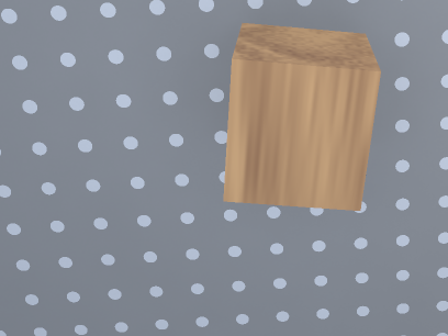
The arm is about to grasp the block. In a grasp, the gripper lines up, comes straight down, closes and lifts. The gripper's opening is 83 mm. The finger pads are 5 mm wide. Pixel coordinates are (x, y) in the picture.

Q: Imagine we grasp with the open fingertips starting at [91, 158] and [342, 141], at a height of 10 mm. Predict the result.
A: A finger hits the block on the way in.
